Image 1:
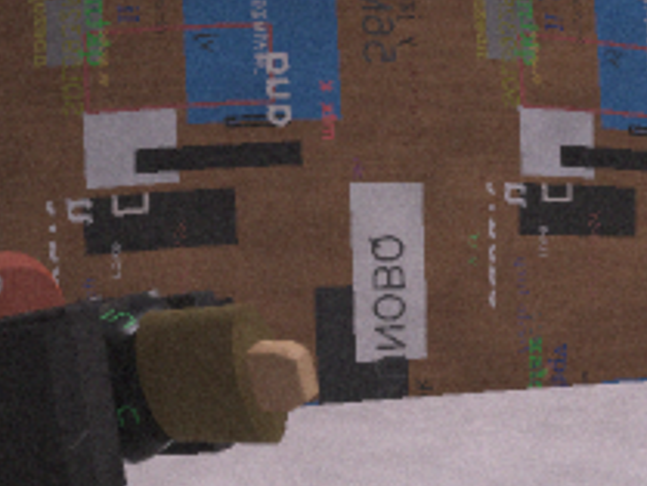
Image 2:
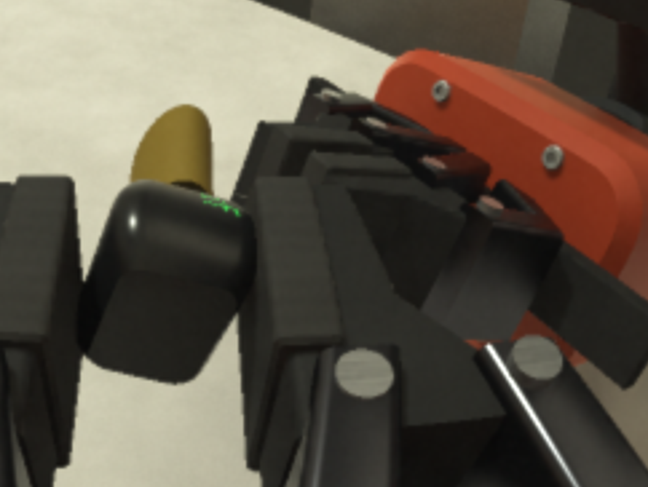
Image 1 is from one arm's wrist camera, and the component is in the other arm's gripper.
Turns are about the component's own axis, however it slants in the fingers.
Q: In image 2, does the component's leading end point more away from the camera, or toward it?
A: away

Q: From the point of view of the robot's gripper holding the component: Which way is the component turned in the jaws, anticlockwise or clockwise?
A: clockwise

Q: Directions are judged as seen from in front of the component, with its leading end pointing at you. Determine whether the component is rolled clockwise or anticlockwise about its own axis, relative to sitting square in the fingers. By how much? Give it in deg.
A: 17° anticlockwise

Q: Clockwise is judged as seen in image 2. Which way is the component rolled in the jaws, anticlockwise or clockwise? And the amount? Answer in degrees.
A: 17° clockwise
